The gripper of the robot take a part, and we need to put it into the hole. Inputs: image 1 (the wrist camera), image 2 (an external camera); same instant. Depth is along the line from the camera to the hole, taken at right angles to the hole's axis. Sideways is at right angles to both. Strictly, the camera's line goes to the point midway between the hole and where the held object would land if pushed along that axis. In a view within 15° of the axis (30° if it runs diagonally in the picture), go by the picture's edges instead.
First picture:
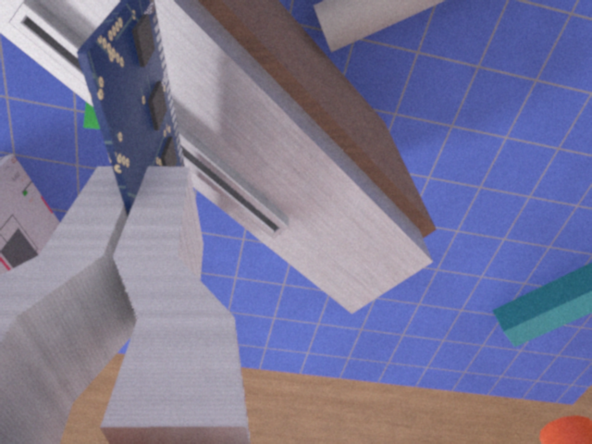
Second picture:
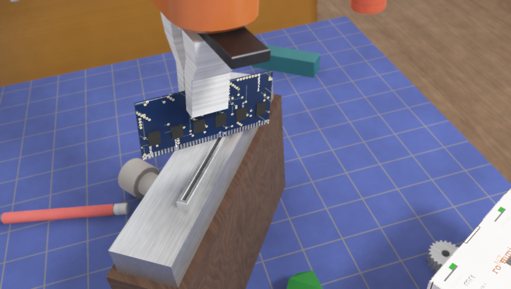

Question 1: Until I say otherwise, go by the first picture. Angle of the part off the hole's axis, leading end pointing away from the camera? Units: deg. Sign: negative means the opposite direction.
-7
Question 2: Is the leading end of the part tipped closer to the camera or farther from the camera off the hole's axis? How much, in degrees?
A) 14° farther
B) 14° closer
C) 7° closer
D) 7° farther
C
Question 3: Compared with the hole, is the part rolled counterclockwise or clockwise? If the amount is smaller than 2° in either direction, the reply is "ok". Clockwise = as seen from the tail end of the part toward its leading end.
clockwise
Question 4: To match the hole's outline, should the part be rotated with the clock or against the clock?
against
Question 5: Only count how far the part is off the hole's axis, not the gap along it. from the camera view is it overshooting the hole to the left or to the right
to the right
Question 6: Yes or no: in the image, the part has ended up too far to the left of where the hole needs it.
No
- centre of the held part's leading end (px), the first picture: [179, 148]
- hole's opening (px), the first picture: [168, 140]
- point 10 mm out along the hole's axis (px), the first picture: [161, 156]
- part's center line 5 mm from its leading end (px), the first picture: [175, 159]
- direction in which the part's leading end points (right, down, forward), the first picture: [-0.01, -0.67, 0.74]
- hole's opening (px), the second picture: [212, 150]
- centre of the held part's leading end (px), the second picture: [208, 140]
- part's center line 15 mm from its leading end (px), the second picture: [208, 121]
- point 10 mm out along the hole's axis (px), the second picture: [210, 138]
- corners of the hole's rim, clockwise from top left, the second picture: [233, 110], [236, 111], [186, 198], [182, 197]
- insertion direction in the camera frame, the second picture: [0.07, 0.75, 0.66]
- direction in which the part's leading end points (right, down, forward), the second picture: [-0.05, 0.77, 0.64]
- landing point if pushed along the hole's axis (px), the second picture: [210, 146]
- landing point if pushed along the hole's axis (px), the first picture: [182, 140]
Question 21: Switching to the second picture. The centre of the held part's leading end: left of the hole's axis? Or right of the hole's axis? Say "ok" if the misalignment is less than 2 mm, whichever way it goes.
ok
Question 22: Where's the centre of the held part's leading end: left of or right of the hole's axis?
left
